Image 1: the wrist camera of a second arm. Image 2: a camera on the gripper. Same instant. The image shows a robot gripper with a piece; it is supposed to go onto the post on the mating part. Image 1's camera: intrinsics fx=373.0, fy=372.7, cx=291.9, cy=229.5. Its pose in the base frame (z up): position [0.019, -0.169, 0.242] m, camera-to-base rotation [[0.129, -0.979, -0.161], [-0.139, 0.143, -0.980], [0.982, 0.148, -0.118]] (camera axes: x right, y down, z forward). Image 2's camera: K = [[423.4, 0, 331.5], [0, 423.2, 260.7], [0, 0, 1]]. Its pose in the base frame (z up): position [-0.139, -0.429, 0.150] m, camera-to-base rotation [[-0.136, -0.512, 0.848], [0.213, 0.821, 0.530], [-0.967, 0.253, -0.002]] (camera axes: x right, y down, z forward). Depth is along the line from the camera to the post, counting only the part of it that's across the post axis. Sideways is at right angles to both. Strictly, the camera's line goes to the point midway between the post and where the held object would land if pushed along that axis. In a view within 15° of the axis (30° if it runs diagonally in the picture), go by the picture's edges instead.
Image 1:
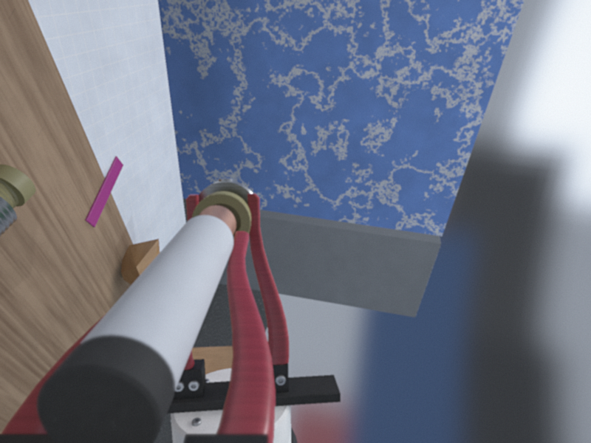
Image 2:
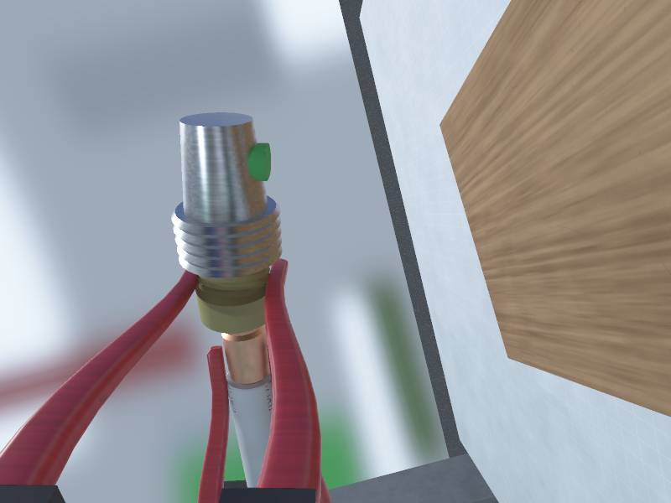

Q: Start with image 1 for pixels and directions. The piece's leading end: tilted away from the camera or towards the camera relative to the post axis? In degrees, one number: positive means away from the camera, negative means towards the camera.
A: -9
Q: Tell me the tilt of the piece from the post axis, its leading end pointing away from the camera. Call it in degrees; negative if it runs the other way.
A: -9
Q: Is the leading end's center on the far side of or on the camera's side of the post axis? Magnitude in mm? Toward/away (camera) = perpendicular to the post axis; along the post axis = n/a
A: 2 mm to the far side
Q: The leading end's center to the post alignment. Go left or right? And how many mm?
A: 1 mm left
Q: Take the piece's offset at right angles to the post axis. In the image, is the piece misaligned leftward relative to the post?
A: No
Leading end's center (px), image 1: [221, 222]
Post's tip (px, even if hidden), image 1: [217, 222]
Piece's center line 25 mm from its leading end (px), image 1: [225, 214]
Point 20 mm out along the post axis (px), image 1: [225, 210]
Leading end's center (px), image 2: [238, 310]
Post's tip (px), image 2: [243, 326]
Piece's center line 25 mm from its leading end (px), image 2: [231, 251]
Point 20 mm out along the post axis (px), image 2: [234, 279]
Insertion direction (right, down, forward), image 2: [0.08, 0.92, 0.37]
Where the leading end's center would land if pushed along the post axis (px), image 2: [241, 329]
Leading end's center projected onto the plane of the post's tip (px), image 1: [218, 228]
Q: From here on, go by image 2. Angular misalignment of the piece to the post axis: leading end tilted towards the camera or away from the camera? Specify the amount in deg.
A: 9 degrees away
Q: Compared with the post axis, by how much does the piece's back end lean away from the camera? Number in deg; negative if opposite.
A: -9
